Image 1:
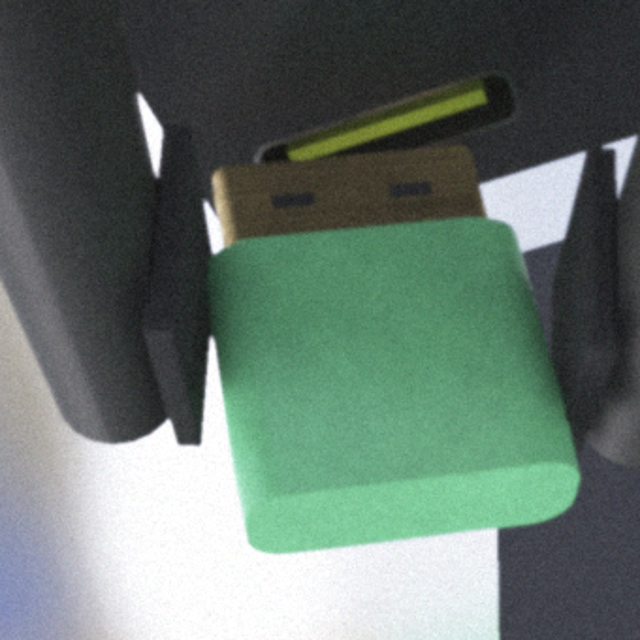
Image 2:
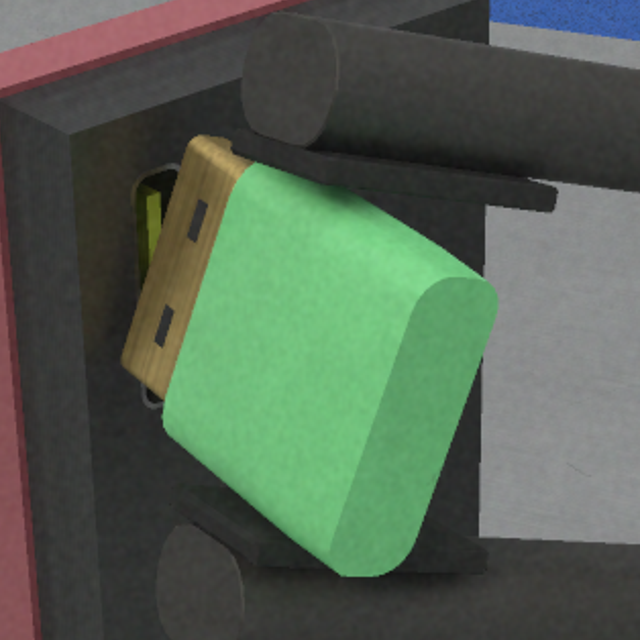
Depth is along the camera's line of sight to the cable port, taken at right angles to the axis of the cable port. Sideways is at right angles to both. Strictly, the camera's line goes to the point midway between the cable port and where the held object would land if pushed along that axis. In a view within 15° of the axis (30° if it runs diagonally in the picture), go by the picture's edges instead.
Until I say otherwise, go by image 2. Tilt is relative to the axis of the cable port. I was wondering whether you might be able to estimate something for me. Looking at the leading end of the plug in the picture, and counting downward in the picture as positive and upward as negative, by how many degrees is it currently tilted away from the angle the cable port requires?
-6°
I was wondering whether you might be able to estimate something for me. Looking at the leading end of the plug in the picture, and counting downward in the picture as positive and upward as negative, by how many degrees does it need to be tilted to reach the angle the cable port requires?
+6°
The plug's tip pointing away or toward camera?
away
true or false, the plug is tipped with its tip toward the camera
false
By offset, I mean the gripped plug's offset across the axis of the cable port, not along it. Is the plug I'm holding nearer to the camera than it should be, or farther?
It's nearer than it should be.
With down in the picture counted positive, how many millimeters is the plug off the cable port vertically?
-3.2 mm
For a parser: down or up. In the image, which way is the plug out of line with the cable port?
up
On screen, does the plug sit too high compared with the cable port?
Yes
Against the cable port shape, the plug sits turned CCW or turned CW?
CW
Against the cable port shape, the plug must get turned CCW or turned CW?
CCW
